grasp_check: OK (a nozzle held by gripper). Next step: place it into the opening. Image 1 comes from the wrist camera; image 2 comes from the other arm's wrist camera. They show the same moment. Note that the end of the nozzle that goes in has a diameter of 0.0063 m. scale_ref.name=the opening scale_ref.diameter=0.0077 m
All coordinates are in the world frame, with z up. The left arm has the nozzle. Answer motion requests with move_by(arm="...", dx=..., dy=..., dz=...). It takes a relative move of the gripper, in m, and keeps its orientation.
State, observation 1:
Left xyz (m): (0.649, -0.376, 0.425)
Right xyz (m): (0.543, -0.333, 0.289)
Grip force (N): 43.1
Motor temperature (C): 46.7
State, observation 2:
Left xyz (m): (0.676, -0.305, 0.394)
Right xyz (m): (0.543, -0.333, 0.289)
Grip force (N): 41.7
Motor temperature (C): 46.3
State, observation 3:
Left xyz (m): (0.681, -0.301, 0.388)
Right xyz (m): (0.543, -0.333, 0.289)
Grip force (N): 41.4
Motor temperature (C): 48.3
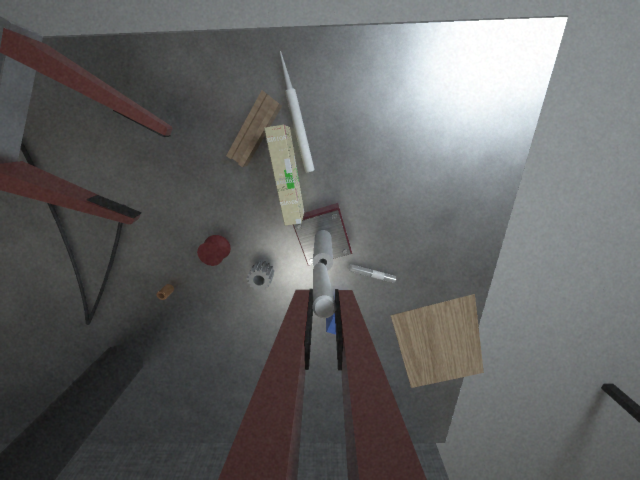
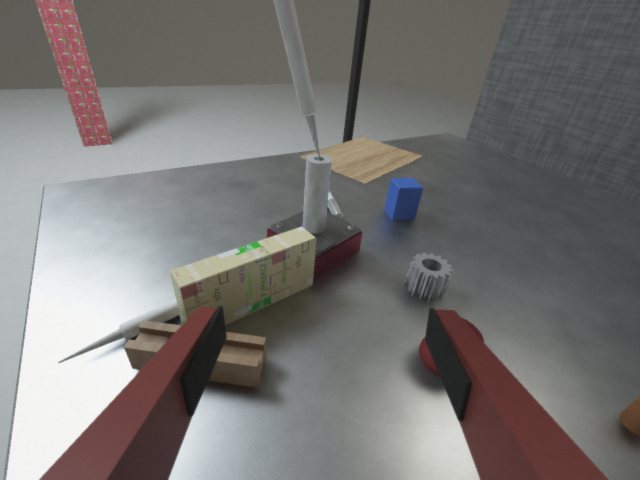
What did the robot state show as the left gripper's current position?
(0.681, -0.301, 0.388)
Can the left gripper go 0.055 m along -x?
move_by(arm="left", dx=-0.055, dy=0.000, dz=0.000)
